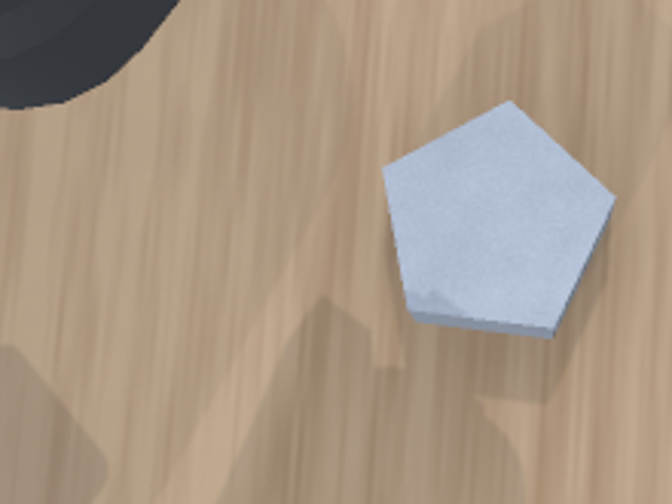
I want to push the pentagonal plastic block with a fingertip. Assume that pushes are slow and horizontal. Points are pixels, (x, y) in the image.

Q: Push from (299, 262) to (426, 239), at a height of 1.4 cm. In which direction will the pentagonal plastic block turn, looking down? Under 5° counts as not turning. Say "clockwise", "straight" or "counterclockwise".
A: straight
